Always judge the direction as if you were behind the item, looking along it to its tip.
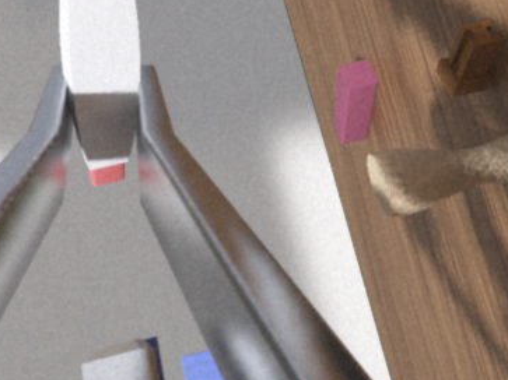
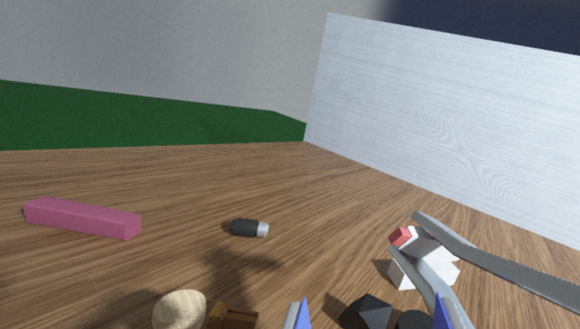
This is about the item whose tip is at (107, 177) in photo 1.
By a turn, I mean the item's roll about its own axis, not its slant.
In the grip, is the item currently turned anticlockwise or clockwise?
Anticlockwise
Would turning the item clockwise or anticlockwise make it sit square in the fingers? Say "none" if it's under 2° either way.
Clockwise
